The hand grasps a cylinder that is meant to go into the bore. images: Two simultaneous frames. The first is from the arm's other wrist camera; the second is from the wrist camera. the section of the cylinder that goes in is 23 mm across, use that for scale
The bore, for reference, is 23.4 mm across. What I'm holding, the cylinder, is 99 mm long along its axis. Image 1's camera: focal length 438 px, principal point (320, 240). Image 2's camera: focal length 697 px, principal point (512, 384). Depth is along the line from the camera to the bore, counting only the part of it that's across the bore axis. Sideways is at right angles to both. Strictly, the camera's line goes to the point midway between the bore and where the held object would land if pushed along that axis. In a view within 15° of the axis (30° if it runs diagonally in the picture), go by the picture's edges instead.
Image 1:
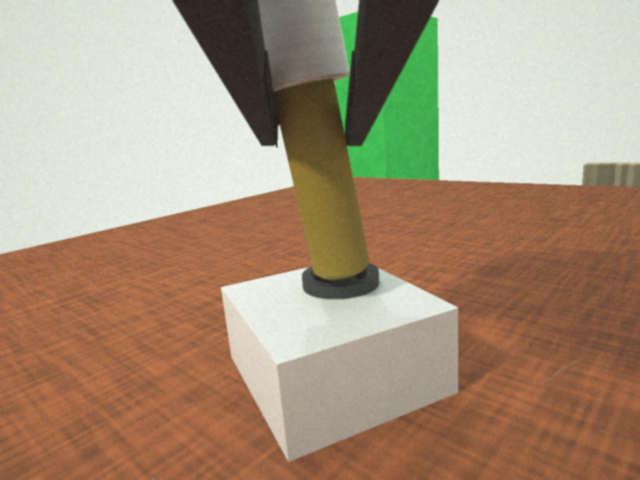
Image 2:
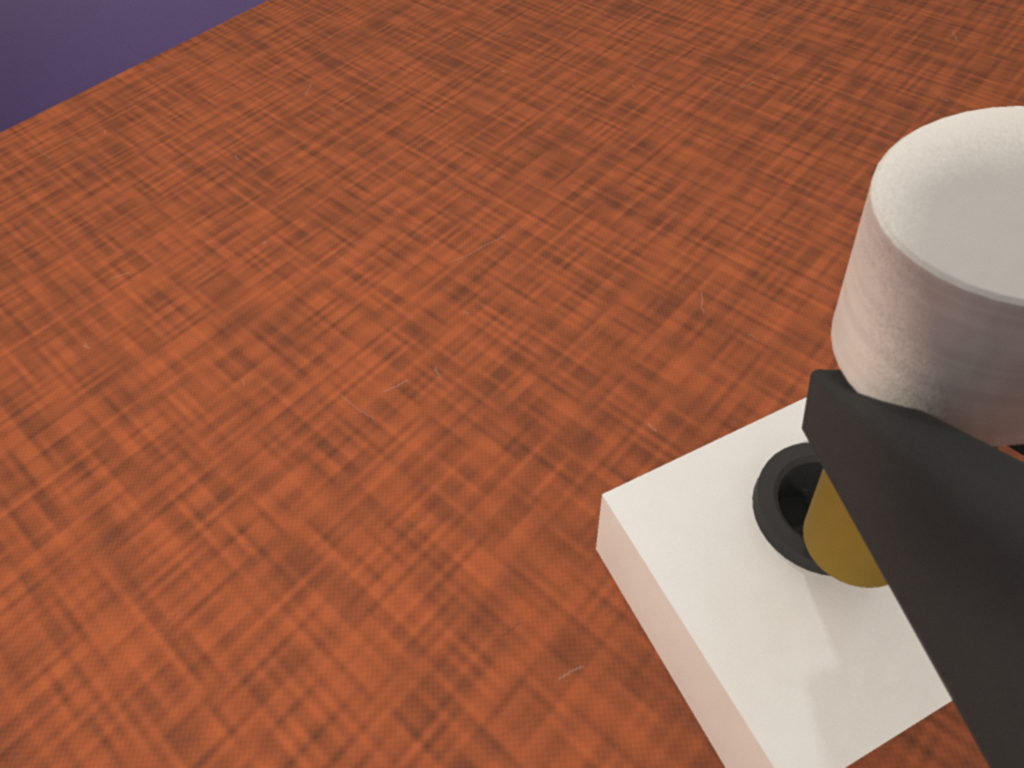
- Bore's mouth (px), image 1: (339, 272)
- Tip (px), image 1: (342, 269)
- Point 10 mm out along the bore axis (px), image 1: (338, 250)
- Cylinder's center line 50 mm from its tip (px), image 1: (315, 146)
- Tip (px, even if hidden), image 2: (856, 541)
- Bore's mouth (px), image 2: (828, 501)
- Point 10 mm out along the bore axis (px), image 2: (842, 481)
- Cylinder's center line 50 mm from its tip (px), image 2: (917, 424)
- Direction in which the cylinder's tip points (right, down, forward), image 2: [0.18, 0.58, 0.80]
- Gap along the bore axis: 6 mm
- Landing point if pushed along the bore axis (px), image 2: (847, 551)
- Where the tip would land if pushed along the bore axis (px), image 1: (343, 282)
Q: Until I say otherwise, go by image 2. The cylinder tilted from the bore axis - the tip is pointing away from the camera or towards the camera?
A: Away
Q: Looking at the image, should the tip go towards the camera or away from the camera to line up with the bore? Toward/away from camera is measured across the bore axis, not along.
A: Away
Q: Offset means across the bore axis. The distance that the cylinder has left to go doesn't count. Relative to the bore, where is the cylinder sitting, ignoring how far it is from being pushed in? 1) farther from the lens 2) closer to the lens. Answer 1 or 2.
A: 2
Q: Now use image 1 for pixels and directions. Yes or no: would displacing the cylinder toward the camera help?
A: No
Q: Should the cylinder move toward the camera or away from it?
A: away
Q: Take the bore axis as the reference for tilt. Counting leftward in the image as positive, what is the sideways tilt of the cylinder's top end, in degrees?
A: 7.6°
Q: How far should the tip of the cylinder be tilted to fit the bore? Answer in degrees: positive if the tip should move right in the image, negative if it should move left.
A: -7.6°
